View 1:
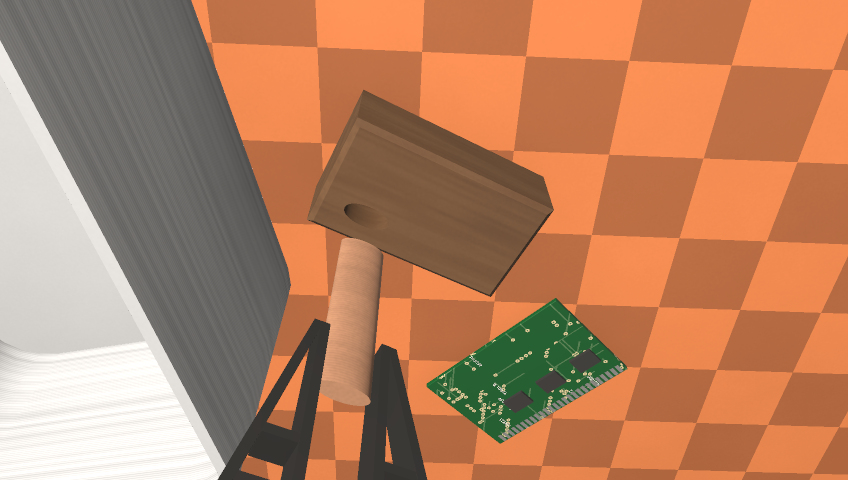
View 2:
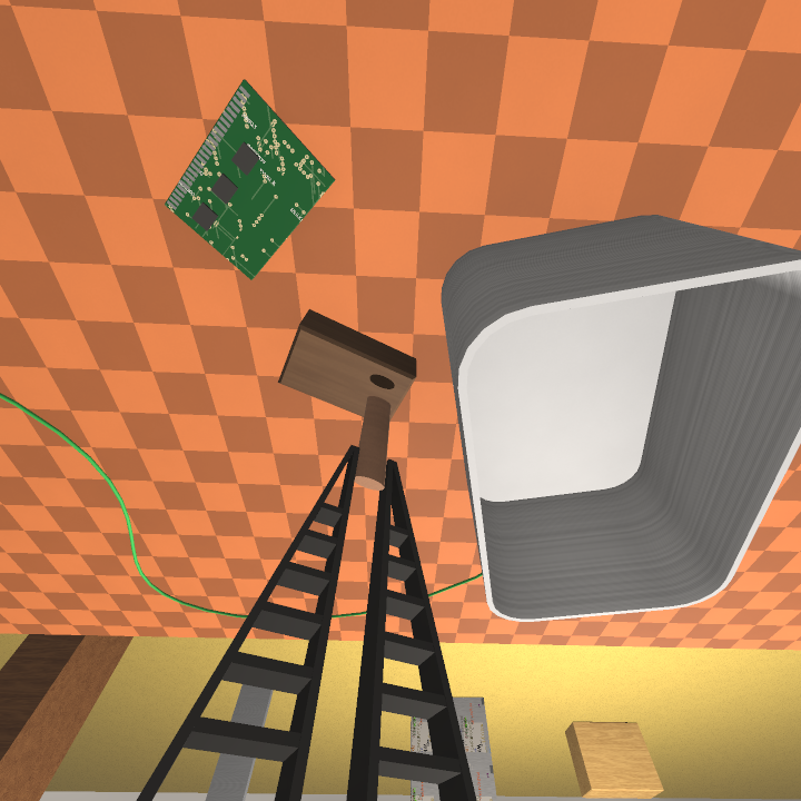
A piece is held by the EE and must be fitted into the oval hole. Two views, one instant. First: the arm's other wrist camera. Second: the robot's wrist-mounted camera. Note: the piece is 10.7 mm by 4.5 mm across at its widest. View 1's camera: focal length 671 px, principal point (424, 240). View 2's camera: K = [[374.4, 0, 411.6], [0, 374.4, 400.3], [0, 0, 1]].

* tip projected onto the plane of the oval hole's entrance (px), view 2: (381, 383)
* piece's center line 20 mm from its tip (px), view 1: (355, 302)
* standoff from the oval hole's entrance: 15.7 mm

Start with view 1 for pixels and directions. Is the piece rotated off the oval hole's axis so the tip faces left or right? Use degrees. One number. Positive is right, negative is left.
0
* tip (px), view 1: (362, 249)
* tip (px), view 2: (379, 402)

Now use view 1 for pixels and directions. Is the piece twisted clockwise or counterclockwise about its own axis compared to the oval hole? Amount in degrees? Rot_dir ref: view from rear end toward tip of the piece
0°
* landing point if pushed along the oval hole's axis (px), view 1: (367, 214)
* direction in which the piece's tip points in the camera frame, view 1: [0.00, -0.55, 0.84]

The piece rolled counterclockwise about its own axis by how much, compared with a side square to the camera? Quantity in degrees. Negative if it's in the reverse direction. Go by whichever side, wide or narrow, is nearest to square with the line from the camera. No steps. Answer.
-18
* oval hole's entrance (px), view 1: (366, 216)
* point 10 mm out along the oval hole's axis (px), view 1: (363, 238)
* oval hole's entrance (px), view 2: (382, 381)

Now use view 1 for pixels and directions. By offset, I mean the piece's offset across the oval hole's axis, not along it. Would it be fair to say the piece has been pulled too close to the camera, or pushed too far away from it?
pulled

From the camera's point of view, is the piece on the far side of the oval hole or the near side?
The near side
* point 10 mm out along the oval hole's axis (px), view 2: (380, 393)
